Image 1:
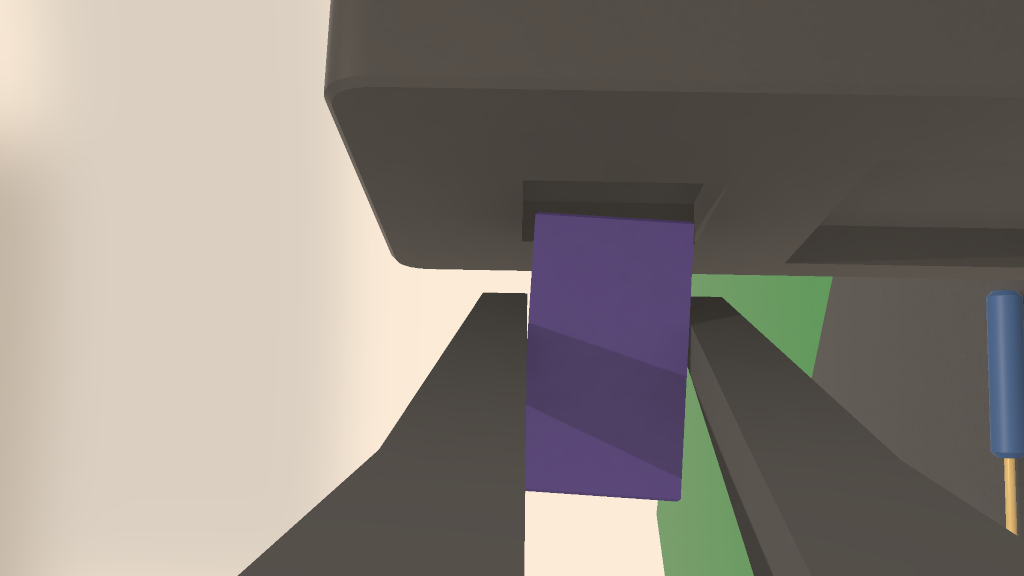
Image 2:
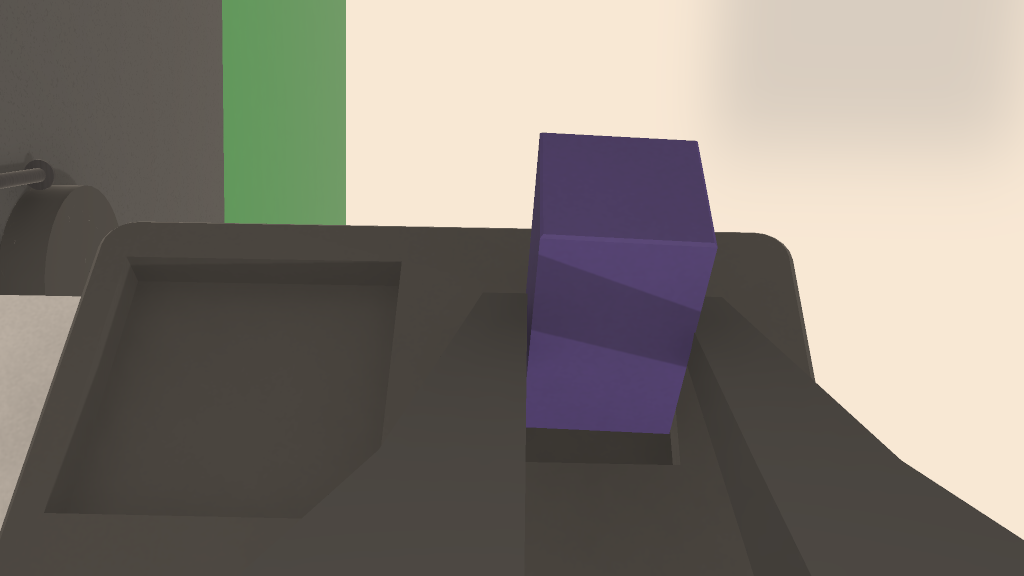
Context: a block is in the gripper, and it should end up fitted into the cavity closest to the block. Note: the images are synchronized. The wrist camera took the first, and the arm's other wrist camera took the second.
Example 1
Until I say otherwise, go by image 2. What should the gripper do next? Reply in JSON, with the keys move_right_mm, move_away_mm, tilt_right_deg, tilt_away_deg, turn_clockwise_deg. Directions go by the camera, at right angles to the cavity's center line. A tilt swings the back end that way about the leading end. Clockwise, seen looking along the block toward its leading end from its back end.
{"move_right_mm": -1.0, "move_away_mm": -0.1, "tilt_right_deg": -2, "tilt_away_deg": -9, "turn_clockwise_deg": 0}
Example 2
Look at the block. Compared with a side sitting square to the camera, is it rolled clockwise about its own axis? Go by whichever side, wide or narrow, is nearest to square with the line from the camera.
No
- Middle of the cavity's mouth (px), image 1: (616, 215)
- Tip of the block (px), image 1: (608, 229)
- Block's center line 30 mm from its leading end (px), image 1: (595, 455)
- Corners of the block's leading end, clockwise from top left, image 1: (535, 211), (694, 221), (672, 245), (534, 236)
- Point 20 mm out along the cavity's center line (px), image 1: (616, 362)
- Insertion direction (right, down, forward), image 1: [0.02, -0.97, 0.25]
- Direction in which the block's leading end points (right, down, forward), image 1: [0.07, -0.99, 0.10]
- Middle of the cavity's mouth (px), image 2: (584, 383)
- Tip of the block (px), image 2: (592, 376)
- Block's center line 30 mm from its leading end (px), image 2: (619, 212)
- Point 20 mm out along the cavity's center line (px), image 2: (593, 299)
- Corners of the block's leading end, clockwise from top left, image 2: (523, 322), (656, 328), (668, 435), (521, 428)
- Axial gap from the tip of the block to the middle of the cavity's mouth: 2.0 mm
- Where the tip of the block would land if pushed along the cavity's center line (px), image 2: (591, 383)
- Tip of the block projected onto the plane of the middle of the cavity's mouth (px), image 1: (608, 215)
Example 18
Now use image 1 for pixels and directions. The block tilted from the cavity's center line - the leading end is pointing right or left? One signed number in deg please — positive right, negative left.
3.5
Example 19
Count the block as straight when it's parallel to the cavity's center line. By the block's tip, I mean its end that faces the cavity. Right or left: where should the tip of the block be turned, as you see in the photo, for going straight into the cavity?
left
